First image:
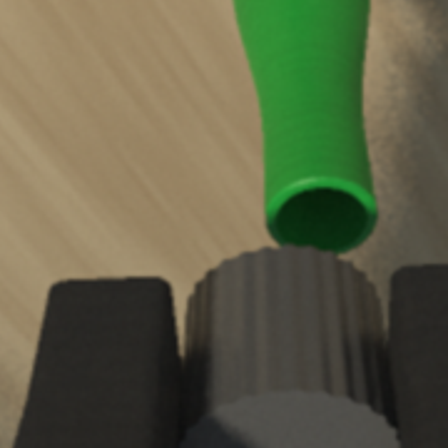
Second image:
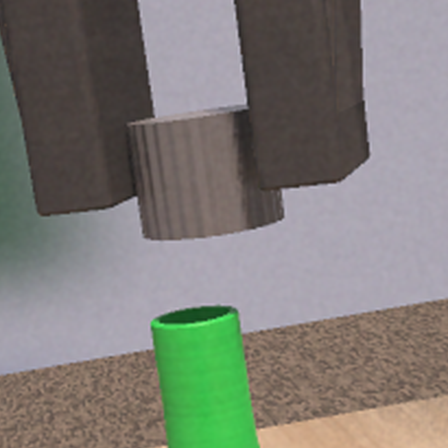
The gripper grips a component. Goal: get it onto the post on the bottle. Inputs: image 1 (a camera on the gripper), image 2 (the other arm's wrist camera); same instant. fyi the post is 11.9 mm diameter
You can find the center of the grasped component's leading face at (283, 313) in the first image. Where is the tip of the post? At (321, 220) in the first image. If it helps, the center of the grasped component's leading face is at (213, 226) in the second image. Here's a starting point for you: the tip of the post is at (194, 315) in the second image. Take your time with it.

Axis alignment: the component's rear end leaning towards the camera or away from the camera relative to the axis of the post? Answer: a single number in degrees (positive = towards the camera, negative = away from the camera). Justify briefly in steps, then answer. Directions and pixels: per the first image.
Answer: Leading end at (283, 313)
10 mm back along its center line: (287, 409)
If it were straight, that would be at (287, 409)
The difference has a component of 0.0 px towards the camera
At about 7.04 px/mm, that's 0.0 / 7.04 = 0.0 mm
Its rear end leans asin(0.0 / 10) = 0° that way
Answer: 0

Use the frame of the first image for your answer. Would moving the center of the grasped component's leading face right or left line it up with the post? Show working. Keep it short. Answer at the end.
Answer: Leading end at (283, 313), post at (321, 220)
Gap along the axis ≈ 11.6 mm
Pushed straight on, it lands at (279, 221)
Its miss has a component of 42.0 px left
Scale that way ≈ 9.54 px/mm
Offset = 42.0 / 9.54 = 4.4 mm
Answer: Right
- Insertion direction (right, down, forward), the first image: [-0.03, -0.54, 0.84]
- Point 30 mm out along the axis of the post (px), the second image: (161, 88)
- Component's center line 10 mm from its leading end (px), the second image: (203, 149)
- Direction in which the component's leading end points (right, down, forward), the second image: [0.15, 0.96, 0.23]
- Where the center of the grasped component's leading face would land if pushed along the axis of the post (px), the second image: (225, 313)
